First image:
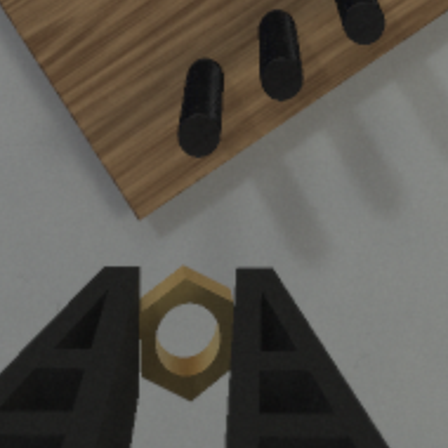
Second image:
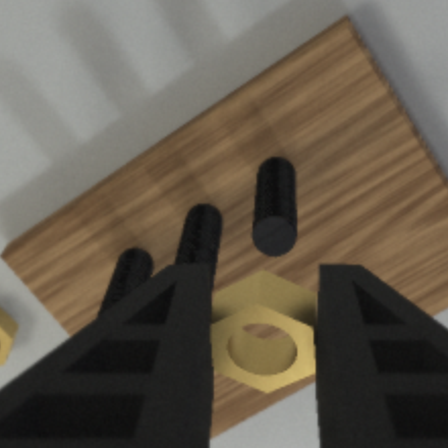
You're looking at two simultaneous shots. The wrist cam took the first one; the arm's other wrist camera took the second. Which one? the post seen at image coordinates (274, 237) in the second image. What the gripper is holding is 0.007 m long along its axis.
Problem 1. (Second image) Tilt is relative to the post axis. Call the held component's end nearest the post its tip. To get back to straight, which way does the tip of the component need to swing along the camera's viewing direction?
Away from the camera
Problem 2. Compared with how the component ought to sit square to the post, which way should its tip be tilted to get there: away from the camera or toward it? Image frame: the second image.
Away from the camera
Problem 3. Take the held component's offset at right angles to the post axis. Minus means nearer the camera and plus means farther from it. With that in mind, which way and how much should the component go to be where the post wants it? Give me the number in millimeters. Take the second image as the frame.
+8.4 mm
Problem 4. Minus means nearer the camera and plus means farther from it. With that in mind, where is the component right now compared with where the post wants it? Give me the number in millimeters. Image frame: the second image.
-8.4 mm
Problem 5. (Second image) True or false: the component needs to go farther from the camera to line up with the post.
True
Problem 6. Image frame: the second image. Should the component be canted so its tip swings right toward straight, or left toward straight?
Left
